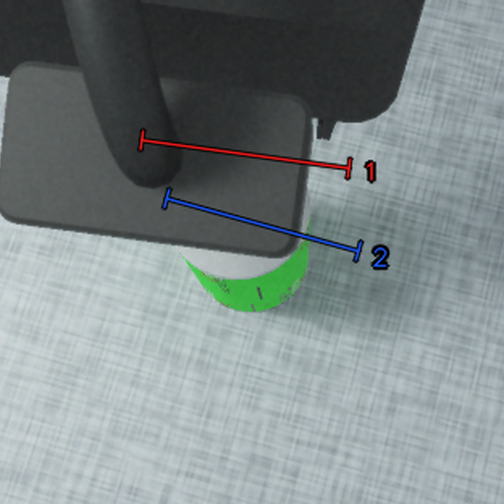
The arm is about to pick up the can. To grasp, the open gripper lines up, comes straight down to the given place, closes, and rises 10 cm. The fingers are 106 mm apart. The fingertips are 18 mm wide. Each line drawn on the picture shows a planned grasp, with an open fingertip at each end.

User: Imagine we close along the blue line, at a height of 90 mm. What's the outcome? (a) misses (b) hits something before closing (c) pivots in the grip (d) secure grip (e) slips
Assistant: d
